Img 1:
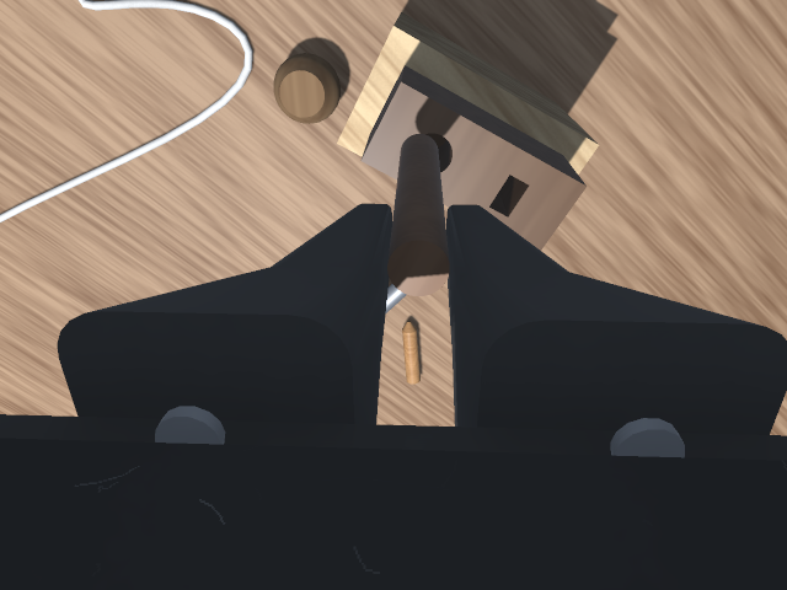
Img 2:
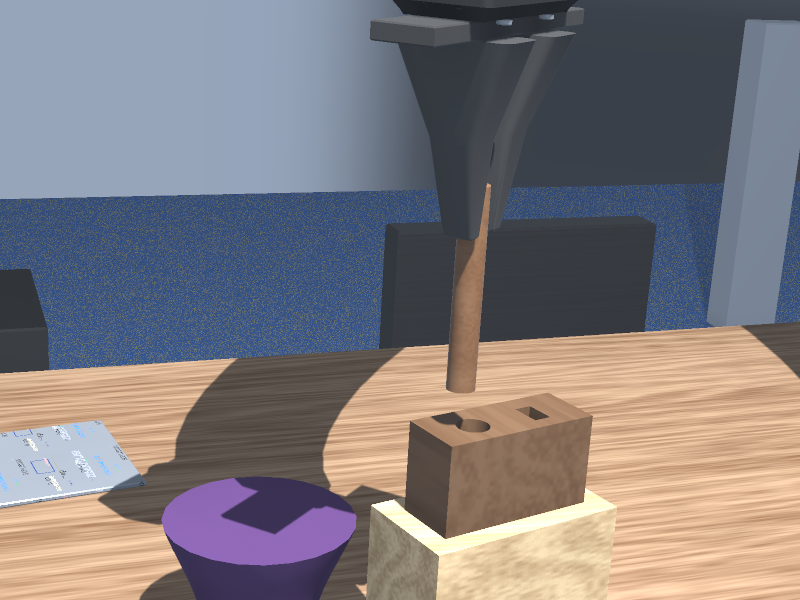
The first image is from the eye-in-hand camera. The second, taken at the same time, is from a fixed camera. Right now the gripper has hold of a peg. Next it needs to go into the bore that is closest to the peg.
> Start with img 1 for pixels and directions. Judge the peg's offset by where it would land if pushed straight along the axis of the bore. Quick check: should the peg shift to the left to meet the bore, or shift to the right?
It should shift to the right.

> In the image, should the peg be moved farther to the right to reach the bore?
Yes

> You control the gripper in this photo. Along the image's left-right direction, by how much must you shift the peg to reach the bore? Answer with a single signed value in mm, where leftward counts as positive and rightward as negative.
-3.6 mm

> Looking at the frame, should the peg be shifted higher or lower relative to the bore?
Lower
